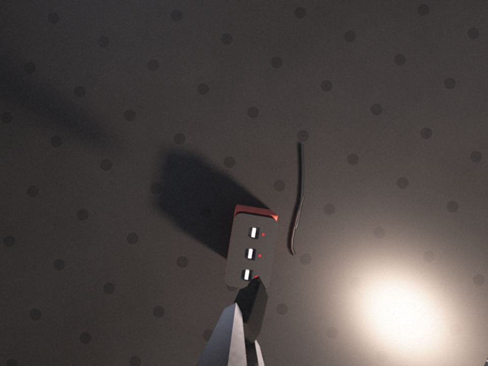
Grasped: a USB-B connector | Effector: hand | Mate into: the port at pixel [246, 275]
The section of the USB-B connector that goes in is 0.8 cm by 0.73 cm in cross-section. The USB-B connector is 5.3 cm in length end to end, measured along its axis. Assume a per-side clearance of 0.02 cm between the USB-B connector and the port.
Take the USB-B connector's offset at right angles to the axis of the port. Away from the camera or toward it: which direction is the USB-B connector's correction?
Away from the camera.

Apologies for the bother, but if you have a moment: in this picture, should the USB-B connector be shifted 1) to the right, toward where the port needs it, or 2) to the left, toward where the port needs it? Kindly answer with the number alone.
2

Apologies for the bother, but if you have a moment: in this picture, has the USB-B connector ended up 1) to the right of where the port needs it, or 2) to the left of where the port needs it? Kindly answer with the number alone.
1

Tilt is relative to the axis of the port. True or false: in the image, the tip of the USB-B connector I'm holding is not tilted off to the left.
True

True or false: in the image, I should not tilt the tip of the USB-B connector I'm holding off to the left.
False

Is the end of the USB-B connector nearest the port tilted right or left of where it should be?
right

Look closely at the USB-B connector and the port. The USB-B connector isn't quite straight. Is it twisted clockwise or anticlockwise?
anticlockwise

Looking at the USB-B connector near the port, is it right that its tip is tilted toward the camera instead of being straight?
Yes
